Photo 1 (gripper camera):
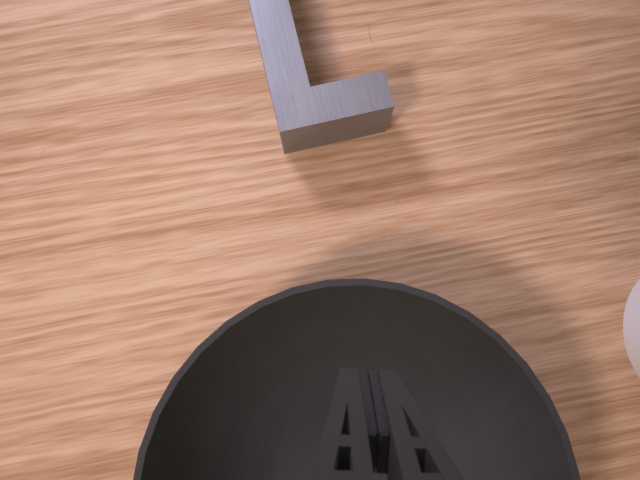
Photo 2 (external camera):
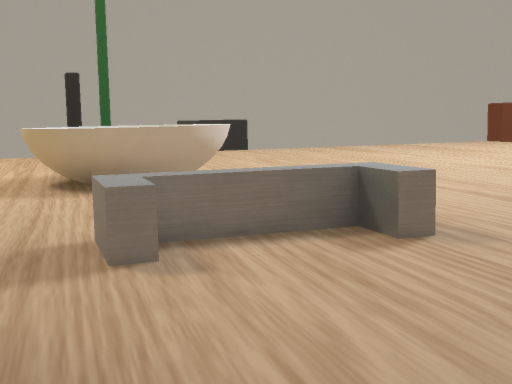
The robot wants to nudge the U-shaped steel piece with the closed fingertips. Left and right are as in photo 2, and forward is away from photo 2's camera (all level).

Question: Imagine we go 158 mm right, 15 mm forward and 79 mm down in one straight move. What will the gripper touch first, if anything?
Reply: Nothing
